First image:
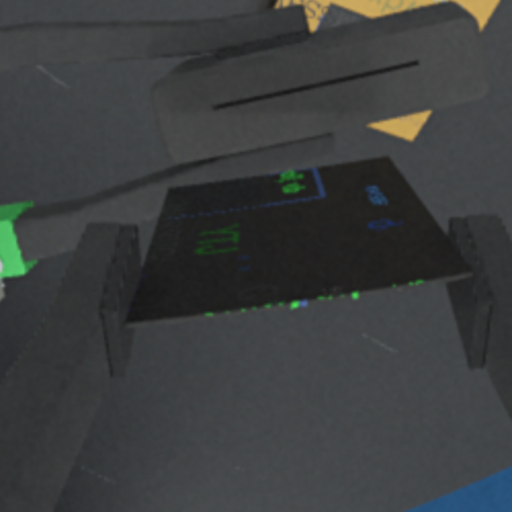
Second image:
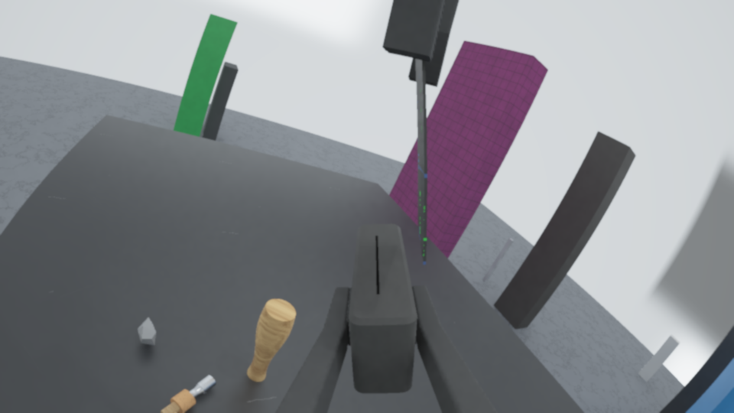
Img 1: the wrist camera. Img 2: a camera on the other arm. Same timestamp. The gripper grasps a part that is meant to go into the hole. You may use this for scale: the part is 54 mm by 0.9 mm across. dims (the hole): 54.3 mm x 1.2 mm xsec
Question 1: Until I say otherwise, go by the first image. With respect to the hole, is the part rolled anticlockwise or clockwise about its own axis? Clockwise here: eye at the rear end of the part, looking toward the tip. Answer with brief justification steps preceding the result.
Across its tip, its midline runs from (174, 188) to (383, 158)
Matched to the hole, that would run from (176, 197) to (381, 149)
So it's rolled about 5° clockwise
Answer: Clockwise

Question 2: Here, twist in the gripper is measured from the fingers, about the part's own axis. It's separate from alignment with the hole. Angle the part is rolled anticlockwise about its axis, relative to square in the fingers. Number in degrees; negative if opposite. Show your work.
Across its tip, its midline runs from (174, 188) to (383, 158)
Square in the fingers, that would run from (173, 176) to (383, 170)
So it's rolled about 7° anticlockwise
Answer: 7

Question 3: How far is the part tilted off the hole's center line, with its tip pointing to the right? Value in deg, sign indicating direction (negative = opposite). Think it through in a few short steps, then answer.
Tip at (279, 174)
50 mm back along its center line: (288, 235)
If it were straight, that would be at (253, 242)
The difference has a component of 35.1 px to the right
At about 5.26 px/mm, that's 35.1 / 5.26 = 6.7 mm
Its rear end leans asin(6.7 / 50) = 8° that way, so its tip points to the left
Answer: -8

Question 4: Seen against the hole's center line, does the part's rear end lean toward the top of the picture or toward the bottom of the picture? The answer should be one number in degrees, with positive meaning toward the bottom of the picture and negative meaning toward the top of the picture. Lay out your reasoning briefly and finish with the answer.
Tip at (279, 174)
50 mm back along its center line: (288, 235)
If it were straight, that would be at (253, 242)
The difference has a component of 7.5 px toward the top of the picture
At about 4.93 px/mm, that's 7.5 / 4.93 = 1.5 mm
Its rear end leans asin(1.5 / 50) = 2° that way, so its tip points toward the bottom of the picture
Answer: -2

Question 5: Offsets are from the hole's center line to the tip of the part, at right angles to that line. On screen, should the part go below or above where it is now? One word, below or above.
above

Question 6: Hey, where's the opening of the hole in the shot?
(314, 86)

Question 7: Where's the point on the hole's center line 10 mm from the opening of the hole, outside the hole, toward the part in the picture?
(311, 92)

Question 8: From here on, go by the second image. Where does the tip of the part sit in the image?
(421, 240)

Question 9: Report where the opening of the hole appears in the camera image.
(377, 260)

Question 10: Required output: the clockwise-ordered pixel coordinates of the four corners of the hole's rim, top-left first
(375, 236), (377, 236), (379, 292), (376, 292)

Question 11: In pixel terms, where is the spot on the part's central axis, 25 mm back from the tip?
(421, 176)

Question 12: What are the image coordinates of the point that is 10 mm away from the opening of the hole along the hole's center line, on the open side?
(376, 239)

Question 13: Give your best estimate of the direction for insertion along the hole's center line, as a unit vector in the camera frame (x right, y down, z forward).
[0.03, 0.95, 0.32]

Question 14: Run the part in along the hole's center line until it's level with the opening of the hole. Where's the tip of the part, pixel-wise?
(419, 272)

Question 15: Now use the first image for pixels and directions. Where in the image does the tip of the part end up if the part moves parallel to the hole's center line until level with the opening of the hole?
(284, 159)

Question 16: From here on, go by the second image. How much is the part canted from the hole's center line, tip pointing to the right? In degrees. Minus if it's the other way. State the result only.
1

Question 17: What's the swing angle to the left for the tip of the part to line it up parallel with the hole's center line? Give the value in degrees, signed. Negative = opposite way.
1
